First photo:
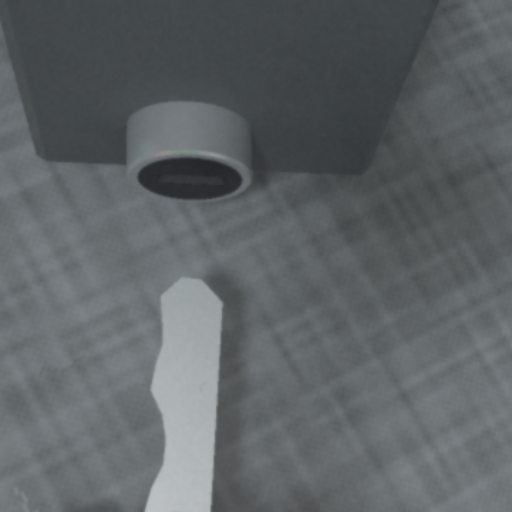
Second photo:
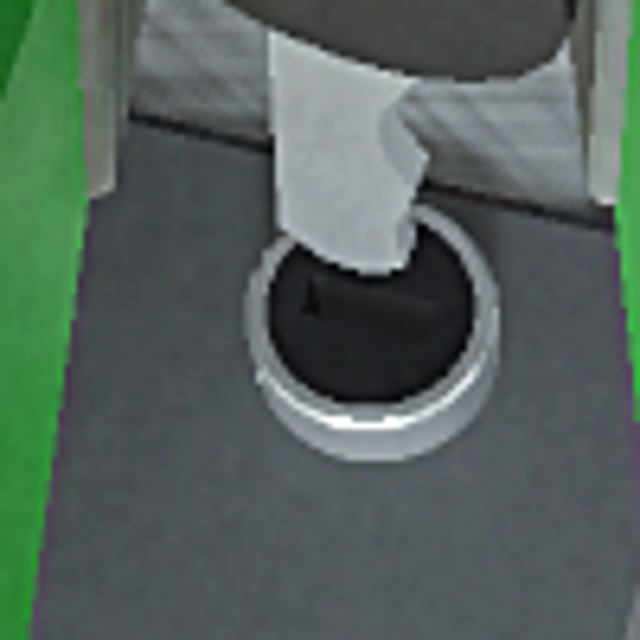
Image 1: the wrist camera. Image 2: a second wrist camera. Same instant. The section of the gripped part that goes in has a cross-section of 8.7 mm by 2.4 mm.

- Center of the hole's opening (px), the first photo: x=190, y=179
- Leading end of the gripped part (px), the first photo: x=190, y=281
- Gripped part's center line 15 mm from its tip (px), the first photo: x=183, y=385
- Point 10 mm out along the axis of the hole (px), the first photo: x=191, y=244
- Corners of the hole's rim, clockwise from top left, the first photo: x=157, y=173, x=223, y=176, x=222, y=185, x=157, y=182
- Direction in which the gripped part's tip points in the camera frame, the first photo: [-0.01, -0.97, 0.25]
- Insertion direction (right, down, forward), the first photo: [-0.08, -0.97, 0.22]
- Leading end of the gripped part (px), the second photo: x=350, y=248
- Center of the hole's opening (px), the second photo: x=370, y=308
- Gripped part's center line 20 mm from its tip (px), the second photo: x=352, y=125
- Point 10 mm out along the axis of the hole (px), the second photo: x=361, y=254
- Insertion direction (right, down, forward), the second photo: [0.07, 0.53, 0.84]
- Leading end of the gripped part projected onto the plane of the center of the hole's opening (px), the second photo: x=366, y=337
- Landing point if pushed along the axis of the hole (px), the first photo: x=188, y=173
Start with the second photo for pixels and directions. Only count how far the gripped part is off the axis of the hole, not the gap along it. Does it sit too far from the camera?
No.
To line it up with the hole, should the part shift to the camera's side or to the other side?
the other side
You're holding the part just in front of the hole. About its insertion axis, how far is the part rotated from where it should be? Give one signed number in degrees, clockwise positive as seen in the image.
+4.3°
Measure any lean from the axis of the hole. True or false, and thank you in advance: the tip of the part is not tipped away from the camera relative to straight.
False
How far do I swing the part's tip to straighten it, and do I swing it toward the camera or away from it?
2.6°, toward the camera
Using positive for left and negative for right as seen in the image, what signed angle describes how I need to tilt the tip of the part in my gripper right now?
-3.7°
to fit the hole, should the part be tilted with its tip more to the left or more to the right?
right
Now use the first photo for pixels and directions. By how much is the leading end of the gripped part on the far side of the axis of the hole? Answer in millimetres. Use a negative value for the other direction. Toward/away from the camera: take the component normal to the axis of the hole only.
-2.2
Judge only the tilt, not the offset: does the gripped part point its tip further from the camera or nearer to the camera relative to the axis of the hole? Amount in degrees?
Further, 0.9°
